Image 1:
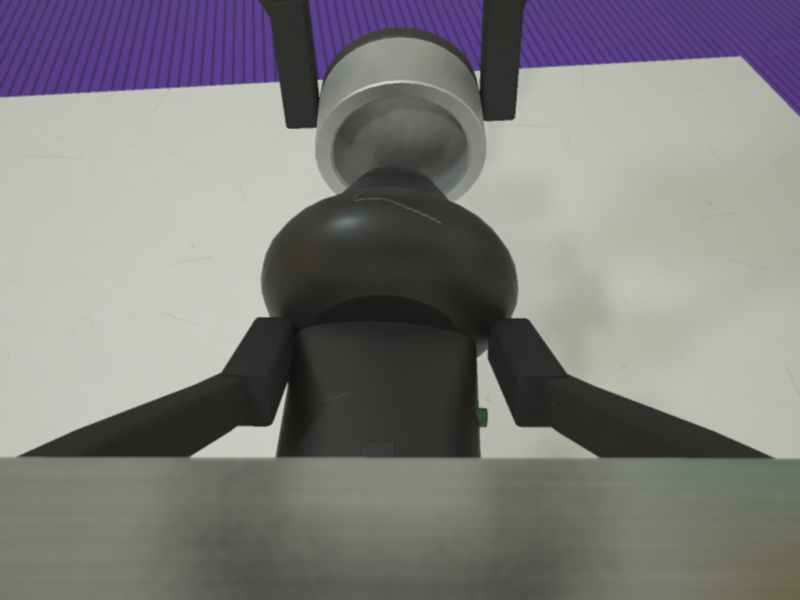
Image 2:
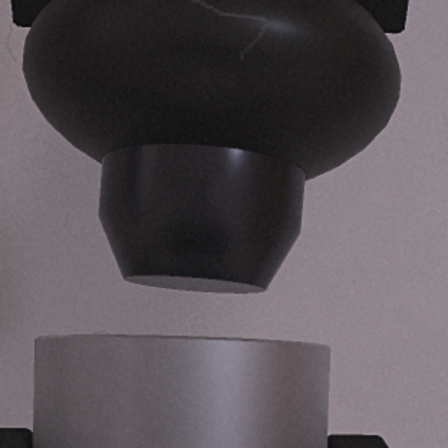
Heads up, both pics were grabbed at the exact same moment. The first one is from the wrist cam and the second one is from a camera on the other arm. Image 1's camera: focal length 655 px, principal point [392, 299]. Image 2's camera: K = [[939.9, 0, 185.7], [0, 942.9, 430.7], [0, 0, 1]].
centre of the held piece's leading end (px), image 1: [395, 199]
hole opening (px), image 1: [400, 156]
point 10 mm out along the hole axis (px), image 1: [401, 182]
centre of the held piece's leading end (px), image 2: [194, 285]
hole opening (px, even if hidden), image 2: [182, 342]
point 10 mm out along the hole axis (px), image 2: [184, 275]
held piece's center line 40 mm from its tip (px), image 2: [215, 24]
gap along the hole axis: 9 mm
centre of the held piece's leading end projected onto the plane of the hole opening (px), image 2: [192, 344]
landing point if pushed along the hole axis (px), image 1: [395, 175]
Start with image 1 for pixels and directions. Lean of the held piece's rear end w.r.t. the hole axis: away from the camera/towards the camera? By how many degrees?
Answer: 0°
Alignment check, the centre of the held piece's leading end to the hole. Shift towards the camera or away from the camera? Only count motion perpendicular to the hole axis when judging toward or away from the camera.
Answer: towards
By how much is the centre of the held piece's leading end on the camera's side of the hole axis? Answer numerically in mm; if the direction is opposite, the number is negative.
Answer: -6
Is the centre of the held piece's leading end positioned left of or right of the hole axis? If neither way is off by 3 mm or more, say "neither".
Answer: neither
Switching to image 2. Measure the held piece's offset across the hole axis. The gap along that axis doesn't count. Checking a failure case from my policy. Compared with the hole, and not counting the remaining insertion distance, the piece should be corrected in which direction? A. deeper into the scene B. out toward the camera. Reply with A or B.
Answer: B
